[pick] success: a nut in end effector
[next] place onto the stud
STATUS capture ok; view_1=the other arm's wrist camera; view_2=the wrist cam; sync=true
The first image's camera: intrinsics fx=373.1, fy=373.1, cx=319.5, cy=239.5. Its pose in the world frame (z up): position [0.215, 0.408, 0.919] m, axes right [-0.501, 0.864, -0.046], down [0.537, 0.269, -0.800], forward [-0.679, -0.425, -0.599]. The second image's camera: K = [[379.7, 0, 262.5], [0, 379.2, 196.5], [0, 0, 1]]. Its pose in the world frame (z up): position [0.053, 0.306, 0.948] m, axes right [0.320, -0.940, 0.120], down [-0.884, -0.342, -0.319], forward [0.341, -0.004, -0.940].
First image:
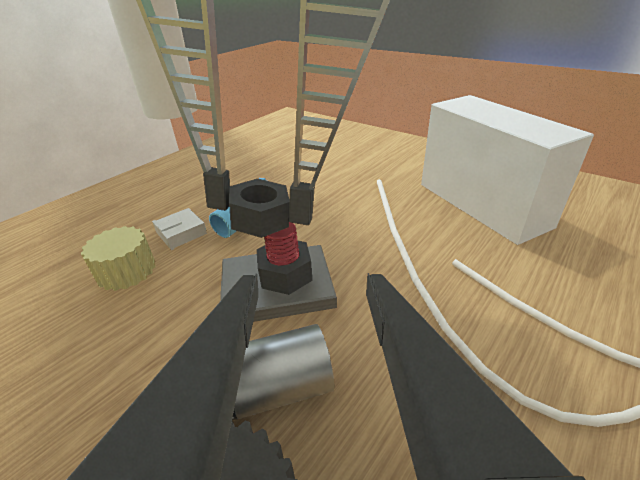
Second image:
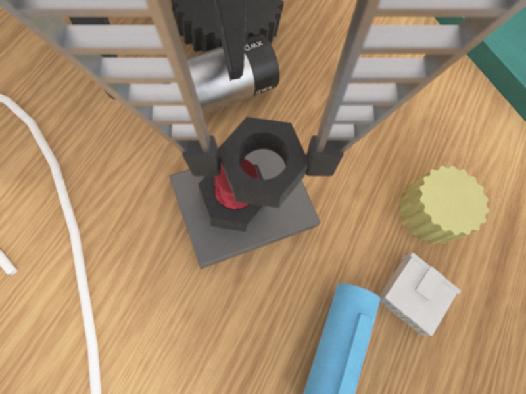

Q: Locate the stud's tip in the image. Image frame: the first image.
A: (279, 228)

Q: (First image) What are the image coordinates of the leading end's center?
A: (259, 219)

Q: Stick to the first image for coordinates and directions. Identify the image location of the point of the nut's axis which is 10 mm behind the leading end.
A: (259, 200)

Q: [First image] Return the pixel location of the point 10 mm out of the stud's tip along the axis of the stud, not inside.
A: (277, 210)

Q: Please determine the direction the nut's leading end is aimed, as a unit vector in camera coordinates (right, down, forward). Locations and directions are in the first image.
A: [-0.08, 0.80, 0.59]

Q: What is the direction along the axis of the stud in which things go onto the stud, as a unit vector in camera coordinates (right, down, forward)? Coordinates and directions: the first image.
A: [0.05, 0.80, 0.60]

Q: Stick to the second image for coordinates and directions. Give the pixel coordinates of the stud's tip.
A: (236, 175)

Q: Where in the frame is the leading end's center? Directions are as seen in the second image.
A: (263, 170)

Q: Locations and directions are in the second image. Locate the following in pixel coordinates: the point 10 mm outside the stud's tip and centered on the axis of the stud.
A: (238, 164)

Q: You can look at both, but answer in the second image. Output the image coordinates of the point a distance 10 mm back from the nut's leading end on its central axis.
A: (263, 159)

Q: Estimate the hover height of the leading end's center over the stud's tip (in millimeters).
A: 4.5 mm

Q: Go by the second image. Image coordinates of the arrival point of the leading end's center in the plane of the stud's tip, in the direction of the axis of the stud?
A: (261, 175)

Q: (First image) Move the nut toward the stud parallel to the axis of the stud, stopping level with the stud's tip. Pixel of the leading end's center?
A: (260, 227)

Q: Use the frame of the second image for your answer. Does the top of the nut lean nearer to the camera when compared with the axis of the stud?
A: Yes

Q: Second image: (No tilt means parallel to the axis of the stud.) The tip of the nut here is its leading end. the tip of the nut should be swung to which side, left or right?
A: left

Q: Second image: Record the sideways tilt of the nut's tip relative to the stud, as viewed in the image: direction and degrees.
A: Right, 6°

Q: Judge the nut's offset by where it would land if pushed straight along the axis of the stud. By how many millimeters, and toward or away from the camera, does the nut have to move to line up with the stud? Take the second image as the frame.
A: 2.3 mm toward the camera.

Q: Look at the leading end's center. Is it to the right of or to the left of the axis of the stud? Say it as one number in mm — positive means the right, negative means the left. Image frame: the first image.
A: -8.5

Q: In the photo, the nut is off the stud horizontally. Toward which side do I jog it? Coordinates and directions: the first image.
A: The right side
